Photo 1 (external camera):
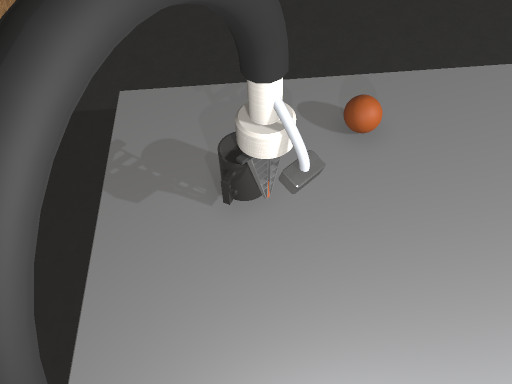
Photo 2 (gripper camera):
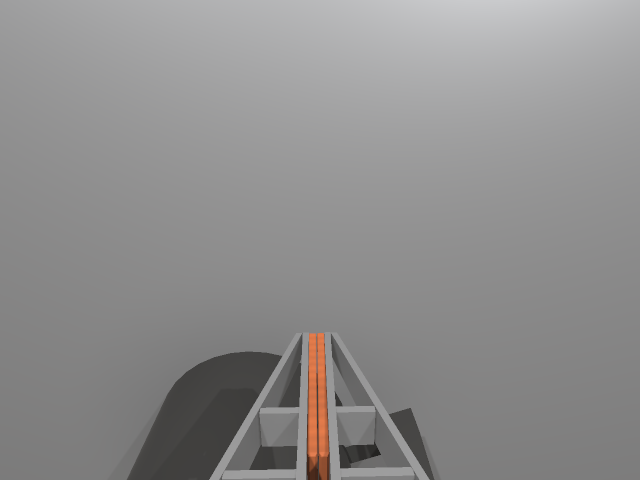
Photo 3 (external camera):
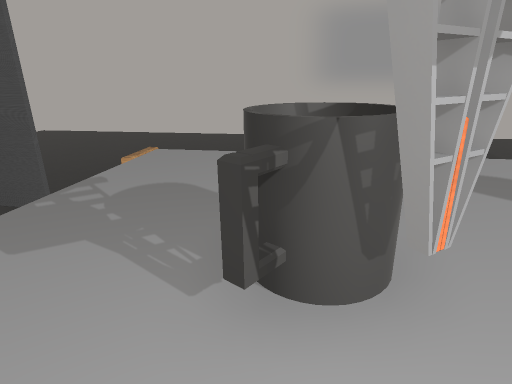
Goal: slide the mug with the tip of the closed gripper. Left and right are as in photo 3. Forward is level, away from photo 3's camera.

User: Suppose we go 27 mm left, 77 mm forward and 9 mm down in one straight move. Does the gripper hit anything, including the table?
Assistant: Yes
